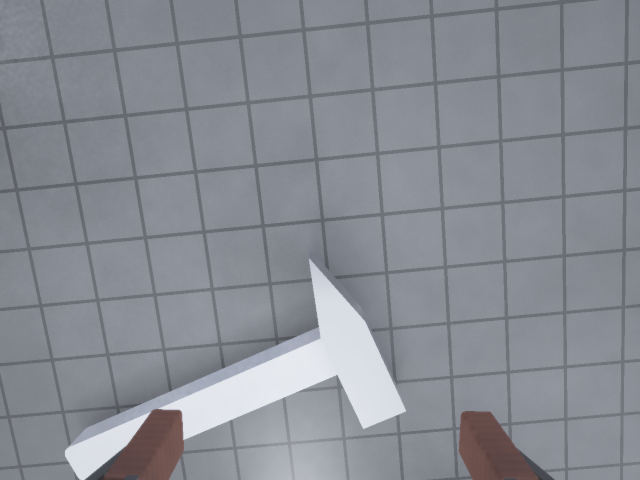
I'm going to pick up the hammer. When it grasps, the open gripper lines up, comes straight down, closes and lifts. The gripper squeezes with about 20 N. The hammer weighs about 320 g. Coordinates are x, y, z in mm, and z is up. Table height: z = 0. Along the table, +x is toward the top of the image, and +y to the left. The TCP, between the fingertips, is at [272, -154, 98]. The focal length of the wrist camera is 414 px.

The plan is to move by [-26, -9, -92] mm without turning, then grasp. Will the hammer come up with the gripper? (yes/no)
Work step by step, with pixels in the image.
Open fingertips: [261, 369] and [417, 370]
Their height above the table: 6 mm
Way in: a finger hits the hammer at [257, 368].
Answer: no
